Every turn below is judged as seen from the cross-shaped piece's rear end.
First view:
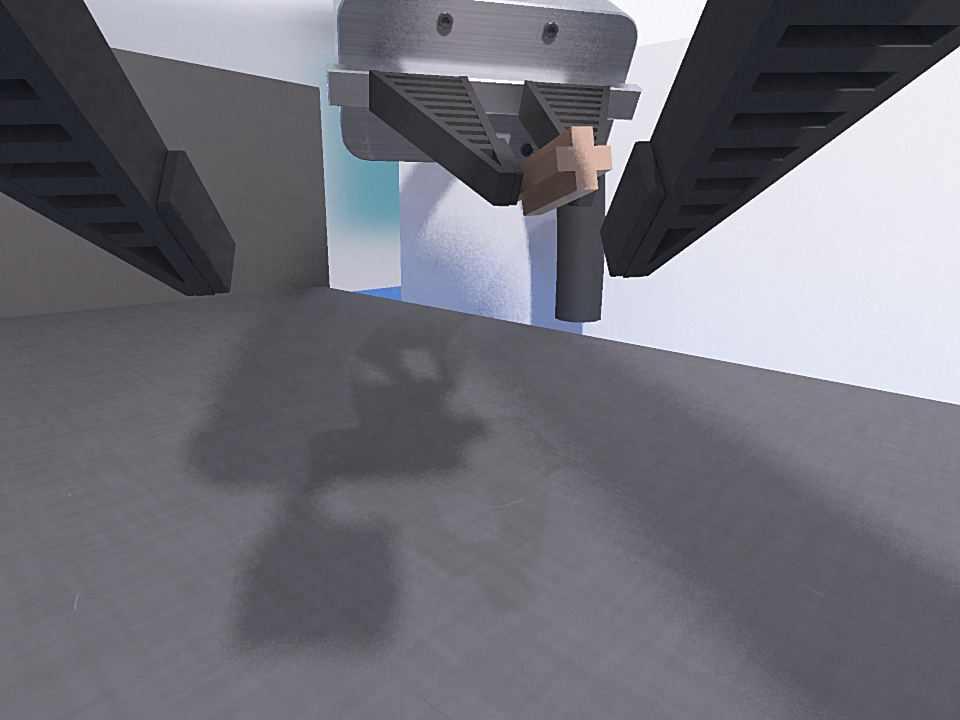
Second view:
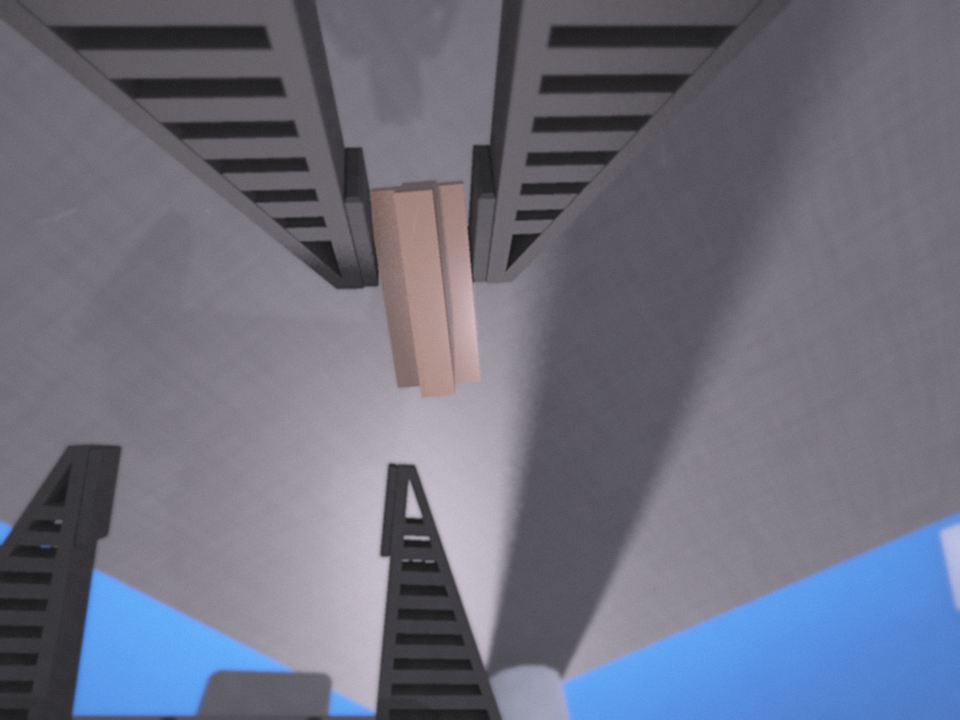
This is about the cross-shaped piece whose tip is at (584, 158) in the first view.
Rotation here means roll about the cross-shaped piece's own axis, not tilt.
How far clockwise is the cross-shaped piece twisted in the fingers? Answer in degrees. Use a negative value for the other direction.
4
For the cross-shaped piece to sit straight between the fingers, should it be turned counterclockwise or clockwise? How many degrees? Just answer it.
Counterclockwise, 4°
